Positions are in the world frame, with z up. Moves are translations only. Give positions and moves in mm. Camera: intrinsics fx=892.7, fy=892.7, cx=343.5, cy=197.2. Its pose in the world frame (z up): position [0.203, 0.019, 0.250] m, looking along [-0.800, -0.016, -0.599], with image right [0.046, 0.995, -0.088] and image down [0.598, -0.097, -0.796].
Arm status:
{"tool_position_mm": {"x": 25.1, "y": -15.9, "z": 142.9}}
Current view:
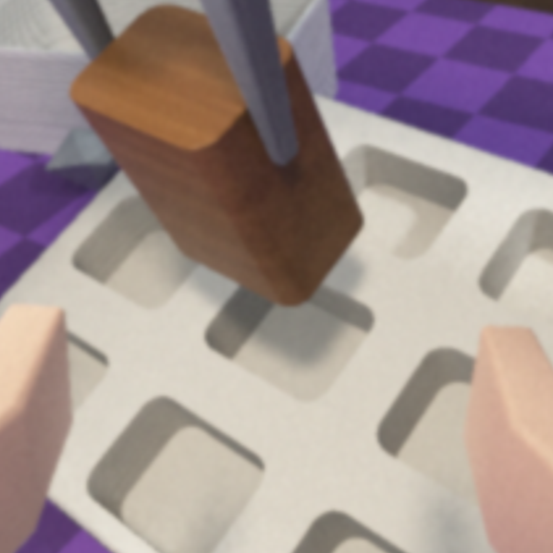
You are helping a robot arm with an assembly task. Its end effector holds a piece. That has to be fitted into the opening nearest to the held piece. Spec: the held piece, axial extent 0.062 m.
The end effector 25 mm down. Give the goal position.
{"x": 25.1, "y": -15.9, "z": 117.9}
